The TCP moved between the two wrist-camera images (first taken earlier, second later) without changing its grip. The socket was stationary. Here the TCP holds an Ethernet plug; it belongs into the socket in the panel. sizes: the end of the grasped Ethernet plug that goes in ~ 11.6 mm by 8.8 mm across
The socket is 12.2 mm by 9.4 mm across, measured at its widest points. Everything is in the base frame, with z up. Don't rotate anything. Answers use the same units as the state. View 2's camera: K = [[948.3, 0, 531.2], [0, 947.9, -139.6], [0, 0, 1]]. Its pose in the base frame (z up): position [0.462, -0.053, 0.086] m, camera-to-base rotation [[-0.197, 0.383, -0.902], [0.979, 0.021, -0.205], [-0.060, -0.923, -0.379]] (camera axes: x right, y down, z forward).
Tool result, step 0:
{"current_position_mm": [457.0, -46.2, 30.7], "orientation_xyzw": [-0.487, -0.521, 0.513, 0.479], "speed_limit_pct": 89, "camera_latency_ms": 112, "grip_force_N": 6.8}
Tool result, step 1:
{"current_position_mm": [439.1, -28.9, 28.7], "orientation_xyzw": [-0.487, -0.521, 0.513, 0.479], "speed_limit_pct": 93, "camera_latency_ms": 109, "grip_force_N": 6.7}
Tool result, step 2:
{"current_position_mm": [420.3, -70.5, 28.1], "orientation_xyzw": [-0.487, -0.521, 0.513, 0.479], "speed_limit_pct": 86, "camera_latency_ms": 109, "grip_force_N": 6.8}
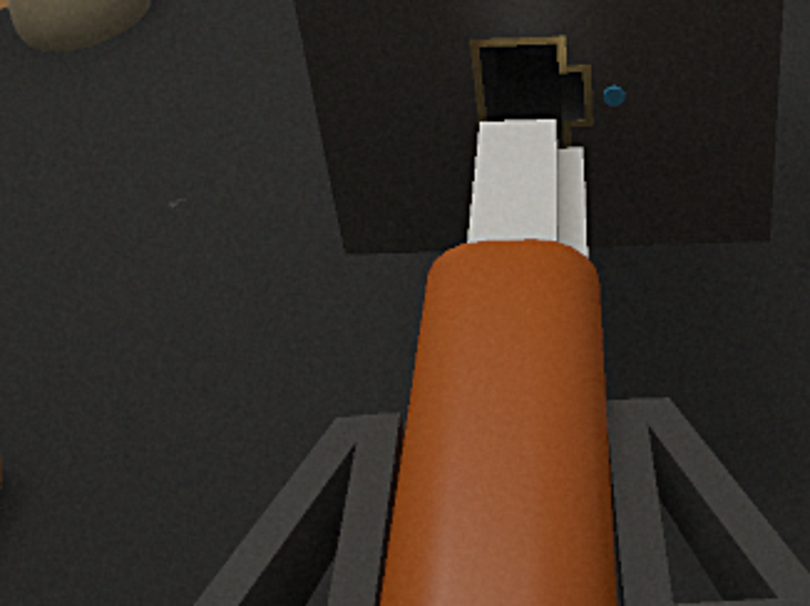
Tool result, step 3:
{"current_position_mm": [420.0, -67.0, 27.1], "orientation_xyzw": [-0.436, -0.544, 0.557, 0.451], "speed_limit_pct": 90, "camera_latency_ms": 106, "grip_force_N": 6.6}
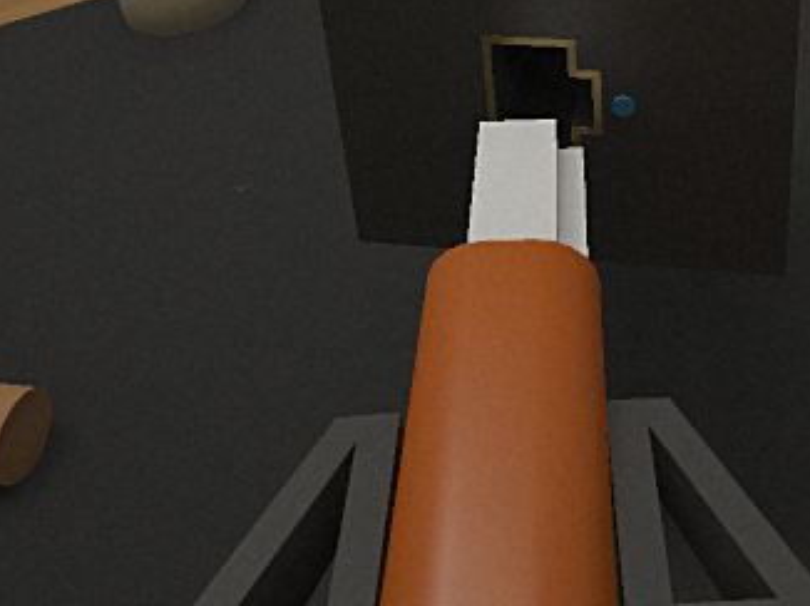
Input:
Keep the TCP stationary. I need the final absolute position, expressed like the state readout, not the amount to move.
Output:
[420.0, -67.0, 27.1]
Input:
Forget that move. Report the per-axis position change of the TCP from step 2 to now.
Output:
[-0.3, 3.5, -1.0]
